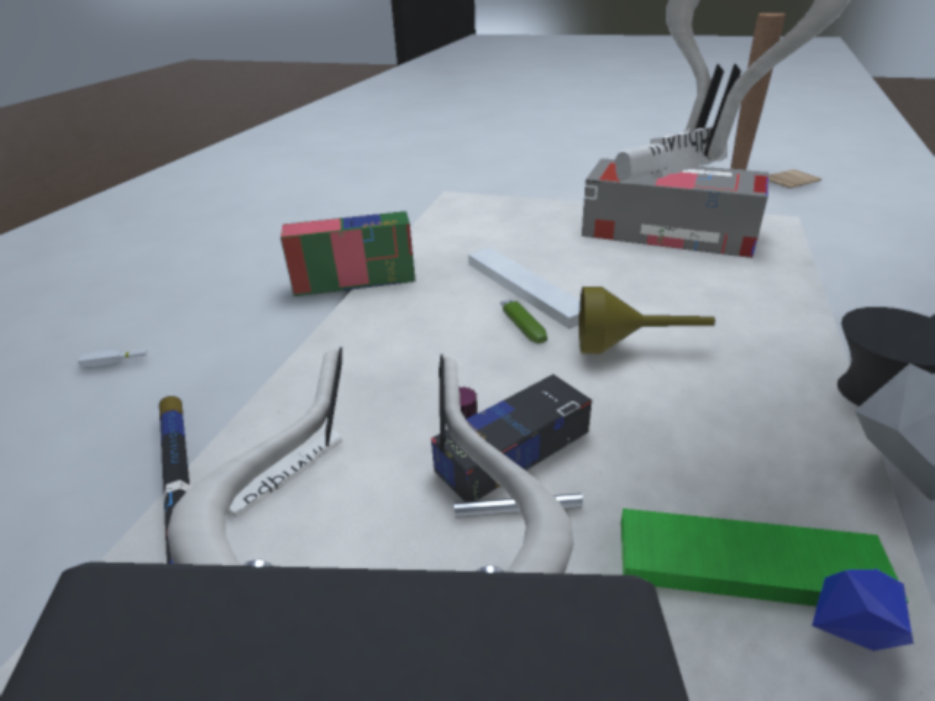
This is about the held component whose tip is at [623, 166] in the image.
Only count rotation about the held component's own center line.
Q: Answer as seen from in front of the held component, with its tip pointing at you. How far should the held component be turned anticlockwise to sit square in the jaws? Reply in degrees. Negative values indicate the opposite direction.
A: -10

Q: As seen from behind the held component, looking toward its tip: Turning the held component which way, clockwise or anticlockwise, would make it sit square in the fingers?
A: anticlockwise

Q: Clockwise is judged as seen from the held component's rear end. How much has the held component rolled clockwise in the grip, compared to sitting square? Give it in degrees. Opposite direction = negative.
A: 10

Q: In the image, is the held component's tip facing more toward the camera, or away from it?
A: toward
